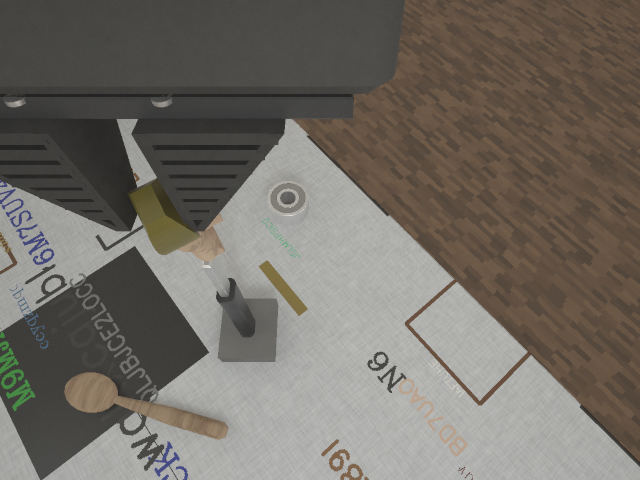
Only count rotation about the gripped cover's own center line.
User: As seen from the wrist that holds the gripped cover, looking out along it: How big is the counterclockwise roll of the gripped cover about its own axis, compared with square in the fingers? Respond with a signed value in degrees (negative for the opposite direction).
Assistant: 28.4
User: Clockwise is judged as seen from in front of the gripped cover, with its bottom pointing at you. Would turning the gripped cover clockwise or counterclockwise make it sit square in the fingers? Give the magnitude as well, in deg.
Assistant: 28.4° counterclockwise
